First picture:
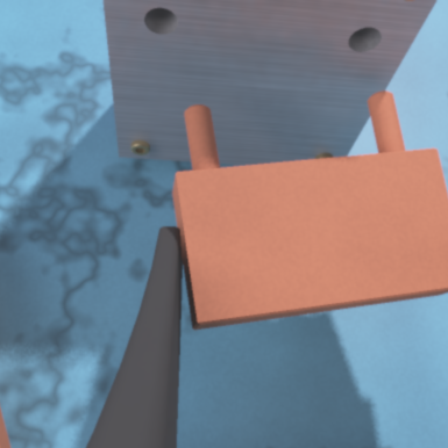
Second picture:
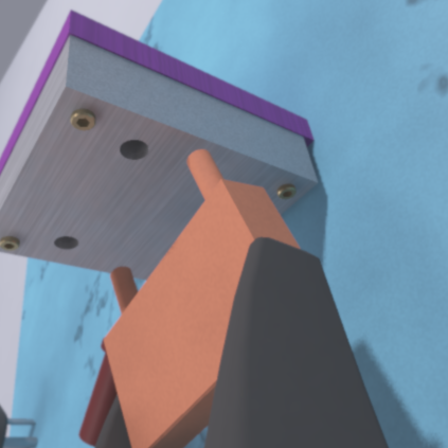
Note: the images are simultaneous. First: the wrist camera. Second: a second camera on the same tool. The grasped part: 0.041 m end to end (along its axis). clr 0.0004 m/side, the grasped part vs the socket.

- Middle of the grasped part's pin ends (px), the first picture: (290, 102)
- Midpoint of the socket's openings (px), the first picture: (265, 30)
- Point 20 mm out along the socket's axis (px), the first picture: (268, 122)
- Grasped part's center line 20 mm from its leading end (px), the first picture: (309, 198)
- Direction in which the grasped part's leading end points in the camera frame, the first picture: [-0.15, -0.97, 0.17]
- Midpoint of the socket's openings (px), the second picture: (97, 201)
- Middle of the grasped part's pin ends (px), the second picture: (155, 218)
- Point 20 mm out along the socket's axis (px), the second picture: (95, 278)
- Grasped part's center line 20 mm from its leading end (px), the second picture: (185, 292)
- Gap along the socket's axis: 6.5 mm
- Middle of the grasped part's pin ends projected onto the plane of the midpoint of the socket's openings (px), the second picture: (154, 195)
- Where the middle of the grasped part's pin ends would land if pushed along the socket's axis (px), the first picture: (289, 75)
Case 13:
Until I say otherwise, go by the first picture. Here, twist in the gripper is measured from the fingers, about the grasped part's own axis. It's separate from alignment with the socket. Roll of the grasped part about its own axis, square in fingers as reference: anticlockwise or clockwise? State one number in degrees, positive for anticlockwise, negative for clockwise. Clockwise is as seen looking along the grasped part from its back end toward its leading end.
-8.2
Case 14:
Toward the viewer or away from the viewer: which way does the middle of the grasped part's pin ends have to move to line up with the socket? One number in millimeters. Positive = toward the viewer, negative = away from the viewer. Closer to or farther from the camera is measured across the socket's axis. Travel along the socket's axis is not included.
12.2
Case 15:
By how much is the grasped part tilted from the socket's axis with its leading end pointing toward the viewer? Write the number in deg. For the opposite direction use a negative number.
12.6
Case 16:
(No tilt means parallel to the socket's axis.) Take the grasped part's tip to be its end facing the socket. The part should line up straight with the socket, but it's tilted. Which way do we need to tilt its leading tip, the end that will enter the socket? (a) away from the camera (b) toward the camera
a
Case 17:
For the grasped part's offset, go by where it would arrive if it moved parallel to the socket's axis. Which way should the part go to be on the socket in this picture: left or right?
left
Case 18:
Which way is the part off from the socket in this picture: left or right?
right
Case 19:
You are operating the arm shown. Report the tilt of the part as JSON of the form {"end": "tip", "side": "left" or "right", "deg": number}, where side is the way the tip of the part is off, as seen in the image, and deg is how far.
{"end": "tip", "side": "left", "deg": 7.2}
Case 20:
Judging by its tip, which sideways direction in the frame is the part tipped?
Left
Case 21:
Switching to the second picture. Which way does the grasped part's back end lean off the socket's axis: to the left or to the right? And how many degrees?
13.8° right
